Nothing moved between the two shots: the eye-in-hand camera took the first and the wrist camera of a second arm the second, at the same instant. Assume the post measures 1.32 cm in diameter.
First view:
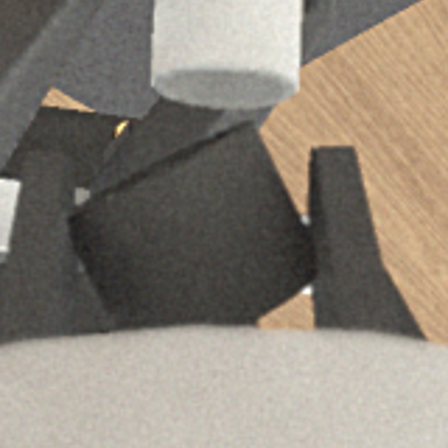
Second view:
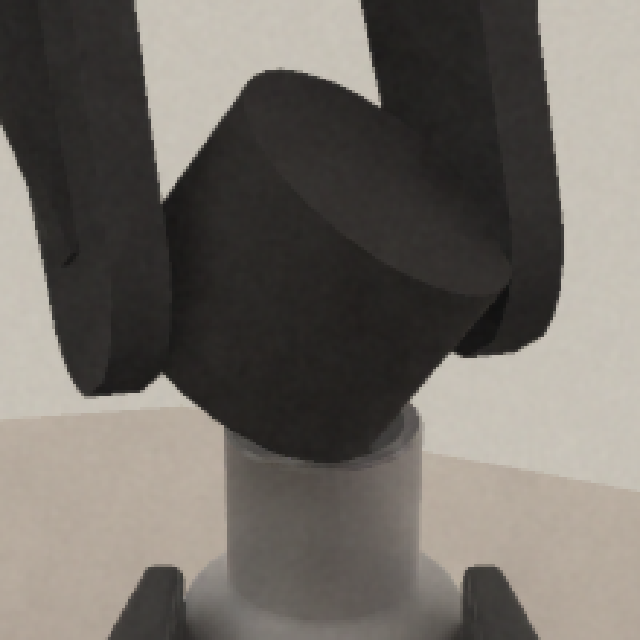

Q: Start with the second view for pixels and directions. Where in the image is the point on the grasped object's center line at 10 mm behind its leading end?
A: (337, 235)
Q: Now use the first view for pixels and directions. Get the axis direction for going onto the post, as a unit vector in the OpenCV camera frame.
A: [0.04, -0.97, 0.23]
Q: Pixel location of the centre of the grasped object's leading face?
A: (155, 168)
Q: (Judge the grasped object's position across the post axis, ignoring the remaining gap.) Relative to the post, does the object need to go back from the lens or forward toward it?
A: Forward toward the lens, 2.2 mm.
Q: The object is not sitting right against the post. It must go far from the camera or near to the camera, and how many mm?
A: Near to the camera, by 2.2 mm.
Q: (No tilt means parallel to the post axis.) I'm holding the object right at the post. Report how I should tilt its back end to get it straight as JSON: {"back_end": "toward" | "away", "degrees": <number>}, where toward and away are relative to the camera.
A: {"back_end": "toward", "degrees": 18}
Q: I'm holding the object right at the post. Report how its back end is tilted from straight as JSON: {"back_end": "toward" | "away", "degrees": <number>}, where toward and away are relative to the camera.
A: {"back_end": "away", "degrees": 18}
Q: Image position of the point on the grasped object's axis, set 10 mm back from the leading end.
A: (206, 267)
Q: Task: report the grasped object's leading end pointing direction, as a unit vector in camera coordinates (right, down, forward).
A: [-0.45, -0.89, -0.09]
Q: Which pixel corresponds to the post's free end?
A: (224, 88)
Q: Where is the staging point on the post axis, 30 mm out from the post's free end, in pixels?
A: (209, 430)
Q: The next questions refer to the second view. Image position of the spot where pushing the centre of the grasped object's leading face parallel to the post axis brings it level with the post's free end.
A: (250, 450)
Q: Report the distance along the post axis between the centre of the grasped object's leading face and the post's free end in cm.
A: 0.71 cm
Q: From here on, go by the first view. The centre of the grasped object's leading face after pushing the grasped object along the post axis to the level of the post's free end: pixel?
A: (159, 92)
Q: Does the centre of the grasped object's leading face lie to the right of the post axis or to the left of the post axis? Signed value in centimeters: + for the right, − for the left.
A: -0.58
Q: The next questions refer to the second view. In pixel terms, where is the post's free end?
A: (323, 420)
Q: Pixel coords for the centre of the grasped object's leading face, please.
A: (248, 351)
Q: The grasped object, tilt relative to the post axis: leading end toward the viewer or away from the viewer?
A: Away
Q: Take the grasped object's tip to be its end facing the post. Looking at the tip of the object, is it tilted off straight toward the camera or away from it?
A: Away
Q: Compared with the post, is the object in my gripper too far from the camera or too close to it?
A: It's too close to the camera.
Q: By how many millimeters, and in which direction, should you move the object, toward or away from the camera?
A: 3.9 mm away from the camera
